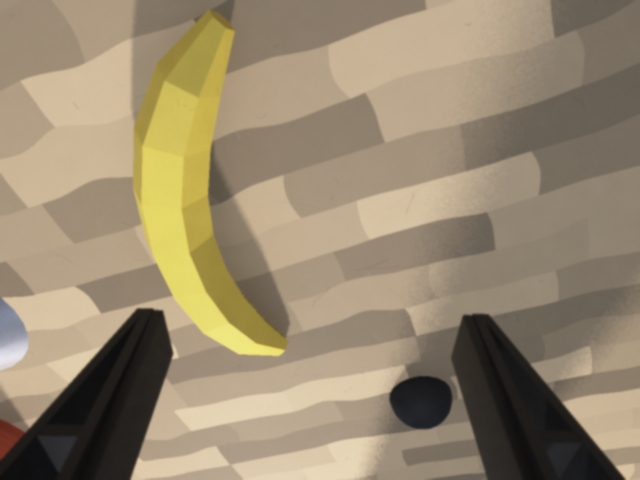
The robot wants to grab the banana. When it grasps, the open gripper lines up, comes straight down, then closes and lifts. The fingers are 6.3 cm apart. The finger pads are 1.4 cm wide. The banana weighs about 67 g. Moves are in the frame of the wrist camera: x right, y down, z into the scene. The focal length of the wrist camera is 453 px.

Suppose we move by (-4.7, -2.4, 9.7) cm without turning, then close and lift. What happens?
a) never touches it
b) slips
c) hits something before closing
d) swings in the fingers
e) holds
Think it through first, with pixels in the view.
Open fingertips: (135, 230) and (281, 232)
Their height above the table: 0.6 cm
Way in: clear.
The fingers overlap it by 1.9 cm from their tips.
Width at the pads: 3.0 cm
Once gripped, the pads press on it about 5° from head-on.
Weight: about 67 g
Center of mass: (198, 234), 0.8 cm horizontally from the middle of where it's gripped
The pads can hold that.
Answer: e
